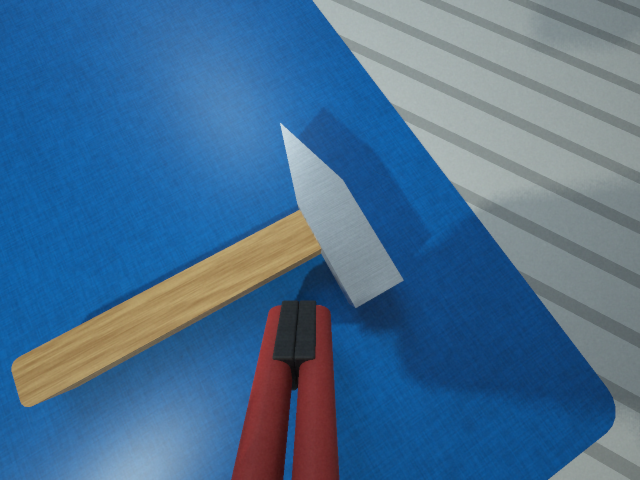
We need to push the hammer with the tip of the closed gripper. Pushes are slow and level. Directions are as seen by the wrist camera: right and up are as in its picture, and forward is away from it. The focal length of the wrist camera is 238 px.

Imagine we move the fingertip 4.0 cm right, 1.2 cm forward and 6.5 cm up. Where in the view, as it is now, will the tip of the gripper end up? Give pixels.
[376, 190]

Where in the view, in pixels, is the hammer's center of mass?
[321, 232]

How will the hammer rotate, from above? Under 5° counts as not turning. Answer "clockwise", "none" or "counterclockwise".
counterclockwise
